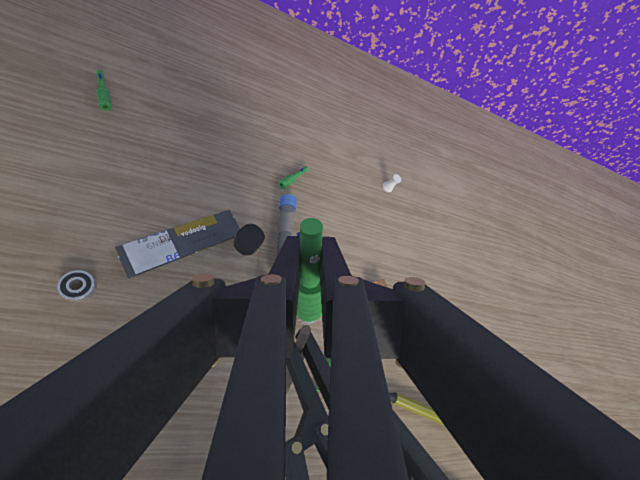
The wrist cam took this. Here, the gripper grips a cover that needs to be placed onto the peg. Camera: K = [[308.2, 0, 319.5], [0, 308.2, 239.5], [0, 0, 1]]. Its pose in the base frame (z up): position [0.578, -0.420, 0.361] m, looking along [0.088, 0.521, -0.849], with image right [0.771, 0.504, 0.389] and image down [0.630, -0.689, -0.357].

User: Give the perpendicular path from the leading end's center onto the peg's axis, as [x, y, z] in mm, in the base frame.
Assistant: [2.0, 1.1, 0.5]

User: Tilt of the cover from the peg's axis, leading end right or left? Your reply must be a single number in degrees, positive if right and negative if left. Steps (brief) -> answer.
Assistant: Leading end at [309, 308]
50 mm back along its center line: [311, 230]
If it were straight, that would be at [335, 239]
The difference has a component of 25.8 px left
At about 3.17 px/mm, that's 25.8 / 3.17 = 8.1 mm
Its back end leans asin(8.1 / 50) = 9° that way, so its leading end points right
Final answer: 9

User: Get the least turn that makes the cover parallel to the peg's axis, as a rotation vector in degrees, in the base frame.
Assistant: [-1, 9, -2]

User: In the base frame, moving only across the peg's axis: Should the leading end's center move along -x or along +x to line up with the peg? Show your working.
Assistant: Move right ≈ 2.2 mm, along [0.94, 0.18, 0.28]
Move to the far side ≈ 0.7 mm, along [-0.14, 0.98, -0.17]
x: 2.2 × 0.94 + 0.7 × -0.14 = 2.0 mm
Final answer: +x

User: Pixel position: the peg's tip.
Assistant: [305, 329]

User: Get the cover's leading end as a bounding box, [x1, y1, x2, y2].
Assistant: [294, 296, 323, 322]

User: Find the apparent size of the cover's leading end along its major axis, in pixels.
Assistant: 29

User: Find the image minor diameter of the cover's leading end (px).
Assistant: 26

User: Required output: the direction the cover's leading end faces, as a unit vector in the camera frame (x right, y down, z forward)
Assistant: [-0.04, 0.66, 0.75]

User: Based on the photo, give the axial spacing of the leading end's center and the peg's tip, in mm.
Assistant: 23.0

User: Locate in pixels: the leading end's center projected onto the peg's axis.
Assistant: [314, 309]

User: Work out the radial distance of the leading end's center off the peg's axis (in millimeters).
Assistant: 2.3
